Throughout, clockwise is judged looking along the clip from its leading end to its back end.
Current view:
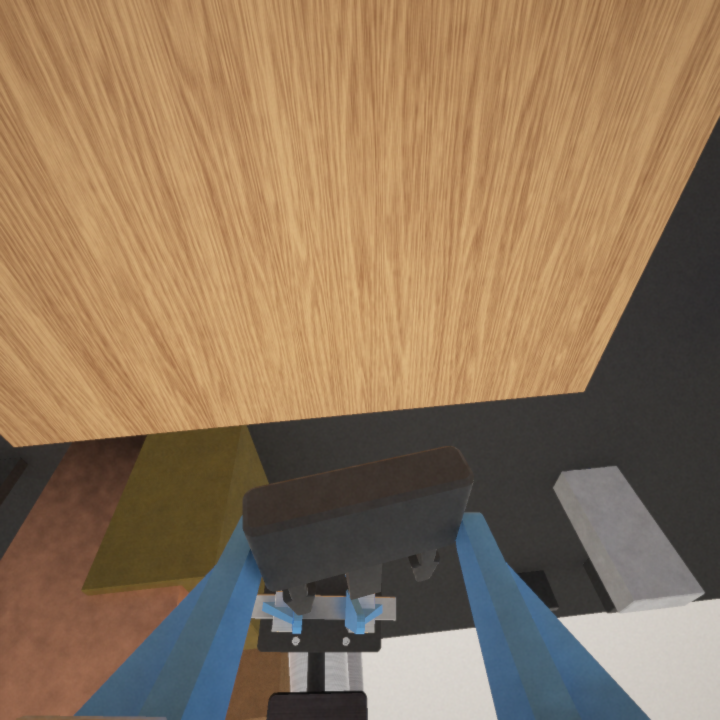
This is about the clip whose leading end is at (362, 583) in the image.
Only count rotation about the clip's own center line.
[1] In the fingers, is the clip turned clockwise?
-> yes

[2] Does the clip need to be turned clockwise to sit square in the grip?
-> no

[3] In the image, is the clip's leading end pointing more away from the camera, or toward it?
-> away
